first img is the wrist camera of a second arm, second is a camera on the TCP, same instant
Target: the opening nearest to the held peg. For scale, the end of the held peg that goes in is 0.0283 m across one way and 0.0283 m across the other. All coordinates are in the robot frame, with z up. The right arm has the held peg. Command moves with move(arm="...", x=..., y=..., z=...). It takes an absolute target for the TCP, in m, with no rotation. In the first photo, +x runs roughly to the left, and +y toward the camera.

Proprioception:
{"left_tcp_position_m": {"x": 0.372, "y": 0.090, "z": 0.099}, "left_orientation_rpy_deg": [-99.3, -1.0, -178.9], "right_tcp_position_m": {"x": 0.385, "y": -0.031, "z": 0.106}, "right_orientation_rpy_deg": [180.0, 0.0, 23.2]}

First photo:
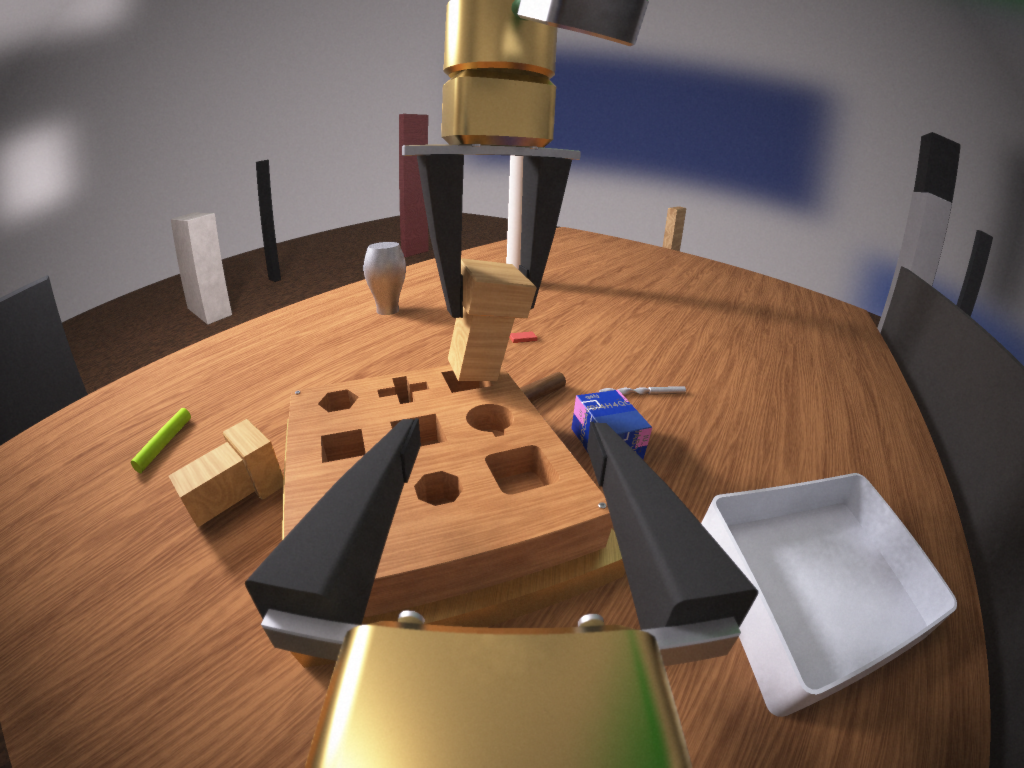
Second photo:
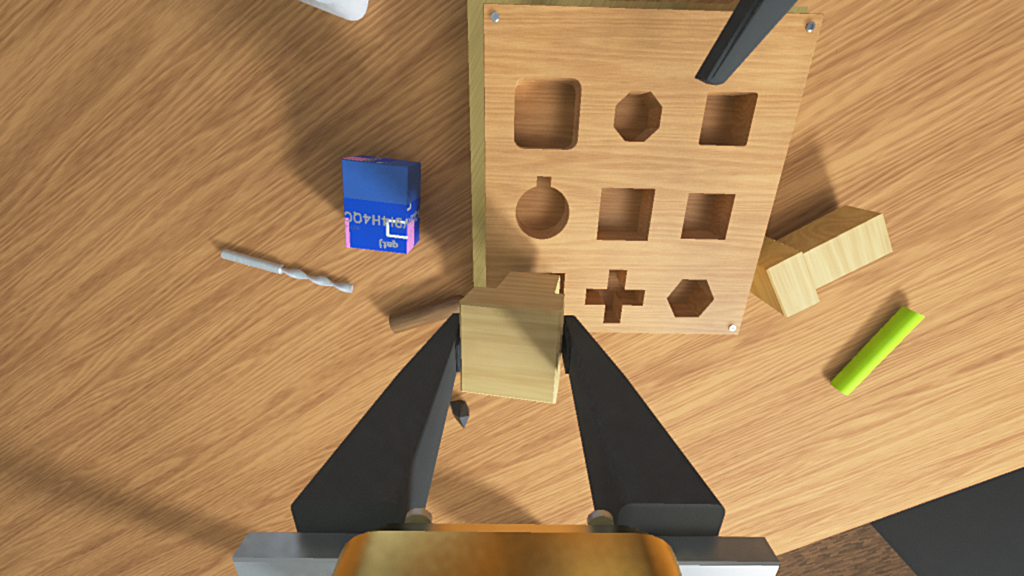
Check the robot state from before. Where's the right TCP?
{"x": 0.385, "y": -0.031, "z": 0.106}
